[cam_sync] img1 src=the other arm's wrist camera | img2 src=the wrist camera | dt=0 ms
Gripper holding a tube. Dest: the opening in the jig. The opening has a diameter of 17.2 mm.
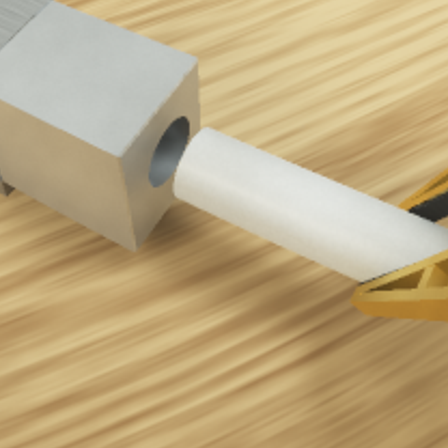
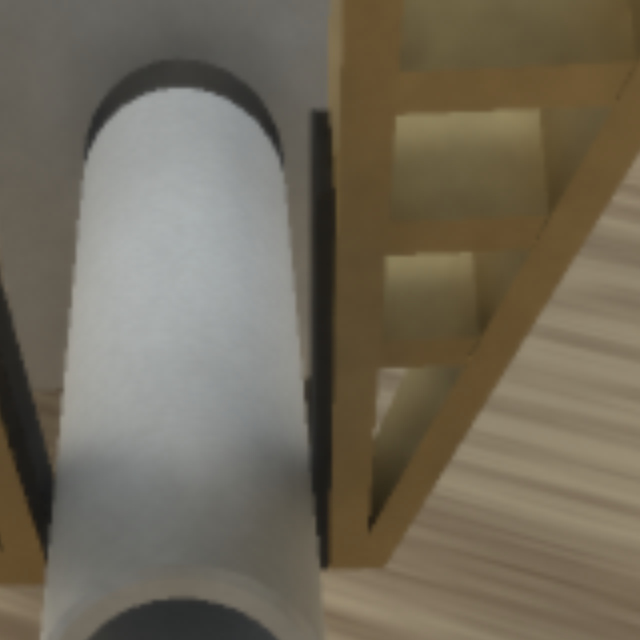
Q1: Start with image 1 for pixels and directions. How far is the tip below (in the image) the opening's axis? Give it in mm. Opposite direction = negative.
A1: 0.0
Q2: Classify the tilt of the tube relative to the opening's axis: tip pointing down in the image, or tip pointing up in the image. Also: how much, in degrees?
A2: 0 degrees
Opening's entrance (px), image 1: [169, 152]
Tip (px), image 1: [193, 162]
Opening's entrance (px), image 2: [184, 168]
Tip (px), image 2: [184, 197]
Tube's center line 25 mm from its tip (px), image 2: [184, 338]
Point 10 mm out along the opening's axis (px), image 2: [184, 217]
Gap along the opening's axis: 6.2 mm
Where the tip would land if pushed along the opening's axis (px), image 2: [184, 167]
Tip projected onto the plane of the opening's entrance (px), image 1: [169, 151]
